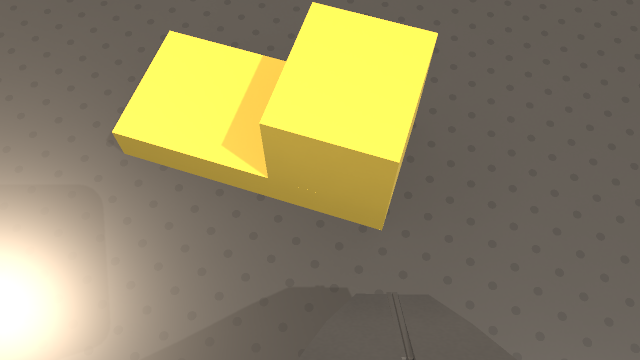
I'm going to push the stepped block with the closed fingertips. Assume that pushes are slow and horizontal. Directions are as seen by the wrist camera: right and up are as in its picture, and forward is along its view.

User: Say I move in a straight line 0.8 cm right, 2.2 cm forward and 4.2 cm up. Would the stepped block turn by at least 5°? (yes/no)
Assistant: yes

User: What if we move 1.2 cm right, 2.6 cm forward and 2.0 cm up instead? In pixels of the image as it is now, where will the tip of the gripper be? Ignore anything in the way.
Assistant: (427, 207)
